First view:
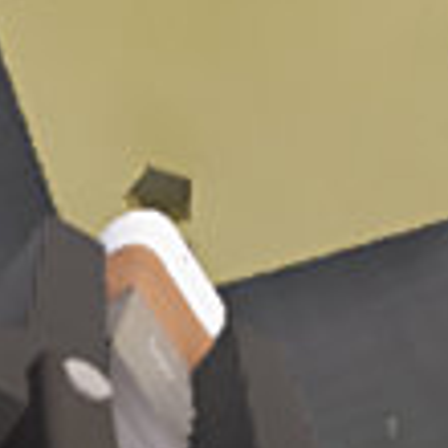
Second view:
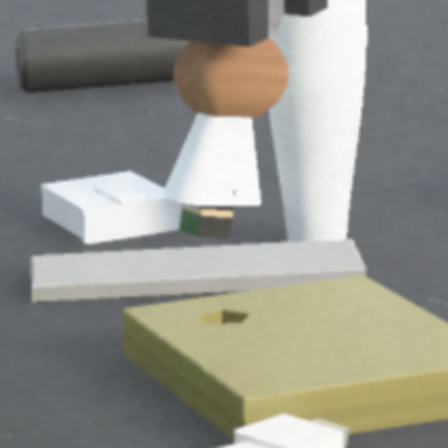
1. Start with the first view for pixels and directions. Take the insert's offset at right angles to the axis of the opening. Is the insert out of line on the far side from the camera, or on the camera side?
On the far side from the camera, 3.1 mm.
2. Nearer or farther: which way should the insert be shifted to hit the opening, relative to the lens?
Nearer
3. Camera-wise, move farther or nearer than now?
Nearer
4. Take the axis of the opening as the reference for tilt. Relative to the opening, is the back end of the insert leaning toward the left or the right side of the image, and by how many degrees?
Toward the left side, 4 degrees
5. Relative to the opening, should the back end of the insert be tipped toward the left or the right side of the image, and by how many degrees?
Toward the right side, 4 degrees
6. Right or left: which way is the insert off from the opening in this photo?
It's off to the right.
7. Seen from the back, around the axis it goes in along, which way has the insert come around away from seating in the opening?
Counterclockwise
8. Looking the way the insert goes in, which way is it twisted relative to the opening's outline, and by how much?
Counterclockwise, 15°
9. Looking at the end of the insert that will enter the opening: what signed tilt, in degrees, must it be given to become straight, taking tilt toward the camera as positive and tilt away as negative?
10°
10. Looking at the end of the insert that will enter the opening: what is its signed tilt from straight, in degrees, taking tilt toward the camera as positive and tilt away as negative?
-10°
